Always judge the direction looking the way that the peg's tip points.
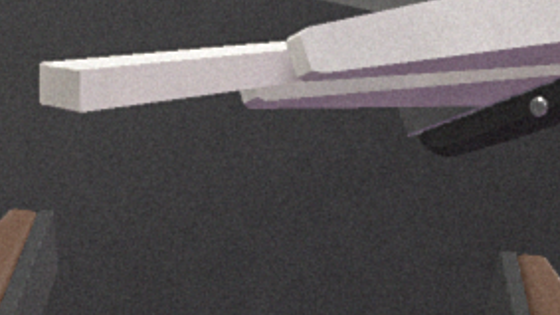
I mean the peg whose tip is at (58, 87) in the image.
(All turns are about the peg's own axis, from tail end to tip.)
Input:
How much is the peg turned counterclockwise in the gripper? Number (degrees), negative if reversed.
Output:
27.1
